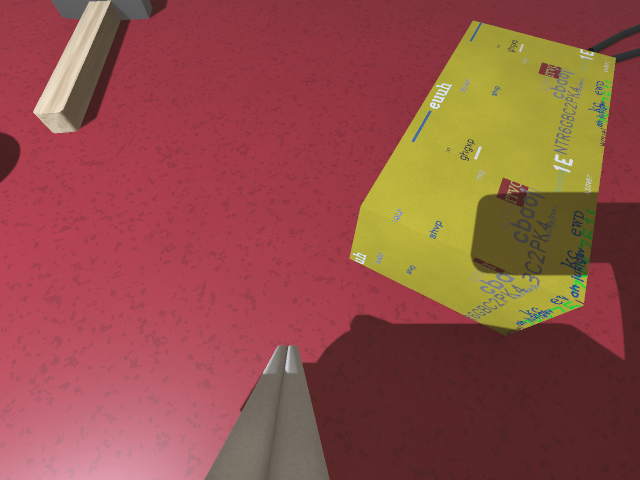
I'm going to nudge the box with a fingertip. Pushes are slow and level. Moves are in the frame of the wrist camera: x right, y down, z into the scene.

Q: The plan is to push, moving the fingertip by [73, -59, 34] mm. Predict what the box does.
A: It slides along with almost no turn.

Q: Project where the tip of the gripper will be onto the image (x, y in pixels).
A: [455, 195]
